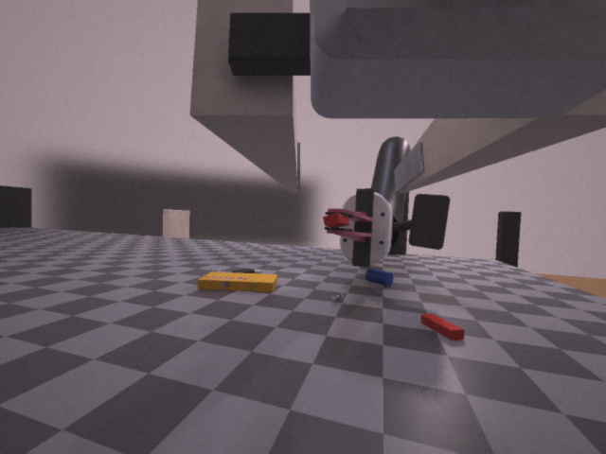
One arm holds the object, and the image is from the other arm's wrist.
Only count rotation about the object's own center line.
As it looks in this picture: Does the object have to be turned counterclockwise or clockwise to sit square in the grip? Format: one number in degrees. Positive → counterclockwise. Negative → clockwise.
-17
